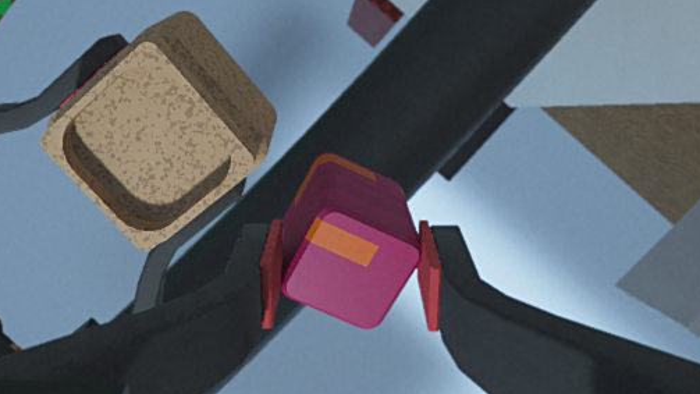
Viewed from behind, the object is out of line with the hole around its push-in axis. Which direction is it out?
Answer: Counterclockwise
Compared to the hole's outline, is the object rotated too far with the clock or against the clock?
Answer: against
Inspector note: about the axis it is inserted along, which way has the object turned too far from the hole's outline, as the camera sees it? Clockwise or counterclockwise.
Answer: counterclockwise
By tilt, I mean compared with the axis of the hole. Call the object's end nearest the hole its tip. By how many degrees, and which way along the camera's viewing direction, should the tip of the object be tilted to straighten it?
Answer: 2° away from the camera
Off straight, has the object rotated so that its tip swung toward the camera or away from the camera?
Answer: Toward the camera
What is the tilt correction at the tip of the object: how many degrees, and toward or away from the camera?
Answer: 2° away from the camera
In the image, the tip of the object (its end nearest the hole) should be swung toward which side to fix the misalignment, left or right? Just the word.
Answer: right
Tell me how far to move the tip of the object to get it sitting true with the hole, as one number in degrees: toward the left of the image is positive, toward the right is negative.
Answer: -4°
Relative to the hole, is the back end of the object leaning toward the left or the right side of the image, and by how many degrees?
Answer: Toward the right side, 4 degrees
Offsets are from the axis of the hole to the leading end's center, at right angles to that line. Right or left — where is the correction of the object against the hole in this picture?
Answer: Left
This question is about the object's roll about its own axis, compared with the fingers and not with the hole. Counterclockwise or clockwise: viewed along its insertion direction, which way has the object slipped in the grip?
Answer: It has slipped clockwise in the grip.
